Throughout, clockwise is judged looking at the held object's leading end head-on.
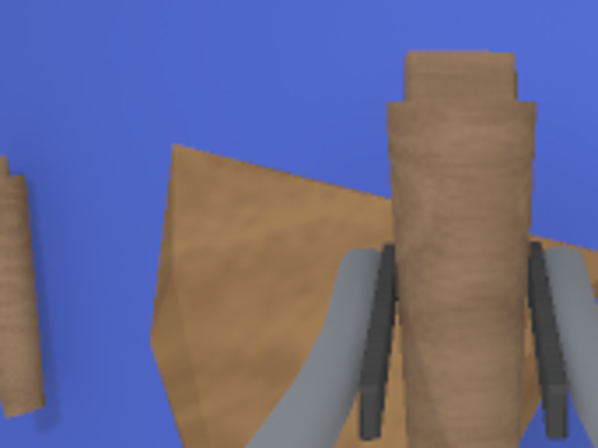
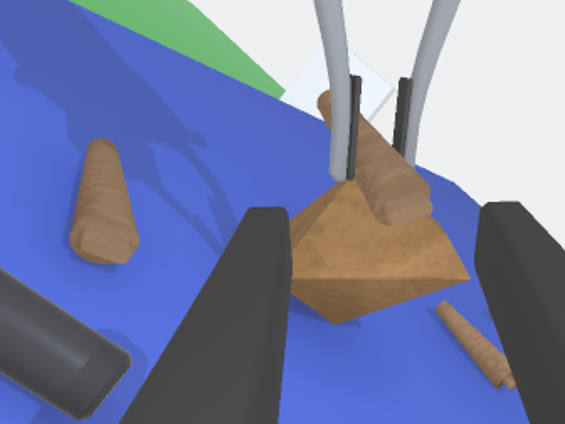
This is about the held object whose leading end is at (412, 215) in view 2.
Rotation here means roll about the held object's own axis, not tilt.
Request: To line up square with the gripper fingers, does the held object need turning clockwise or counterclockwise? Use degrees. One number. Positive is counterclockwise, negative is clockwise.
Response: -18
